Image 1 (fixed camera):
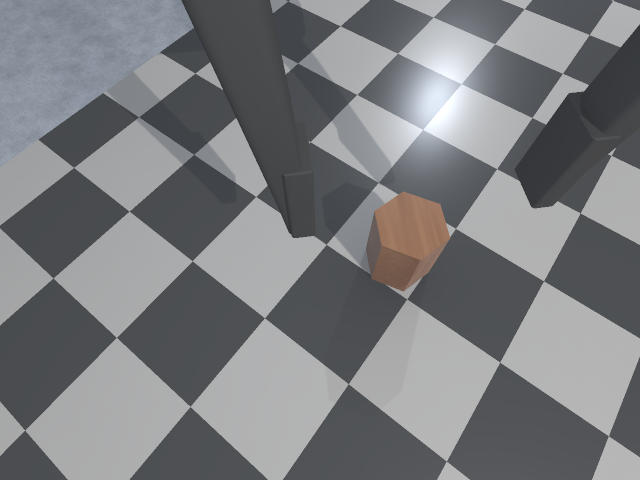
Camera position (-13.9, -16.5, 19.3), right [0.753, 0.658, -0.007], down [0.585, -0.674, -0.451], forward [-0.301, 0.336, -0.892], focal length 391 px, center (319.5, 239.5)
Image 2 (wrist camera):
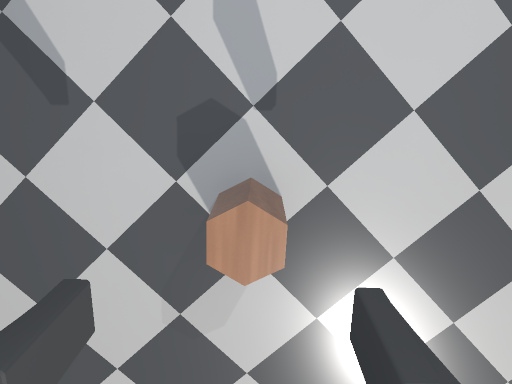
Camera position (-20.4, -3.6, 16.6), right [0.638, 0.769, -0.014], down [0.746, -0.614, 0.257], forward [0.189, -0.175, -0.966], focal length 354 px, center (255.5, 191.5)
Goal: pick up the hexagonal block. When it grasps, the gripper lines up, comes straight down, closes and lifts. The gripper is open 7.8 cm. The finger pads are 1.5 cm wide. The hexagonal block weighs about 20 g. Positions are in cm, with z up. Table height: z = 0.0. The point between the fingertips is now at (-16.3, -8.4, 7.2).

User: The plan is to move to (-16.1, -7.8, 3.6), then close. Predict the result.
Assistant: It's held firmly, and lifts cleanly.

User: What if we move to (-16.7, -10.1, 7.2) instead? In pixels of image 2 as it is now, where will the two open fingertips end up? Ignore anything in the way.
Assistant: (46, 328) and (299, 336)

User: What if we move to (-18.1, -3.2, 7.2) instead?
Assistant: (179, 153) and (472, 161)

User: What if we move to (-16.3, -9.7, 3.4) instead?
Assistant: (114, 271) and (303, 276)

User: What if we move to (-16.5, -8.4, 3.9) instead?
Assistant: (128, 254) and (327, 259)
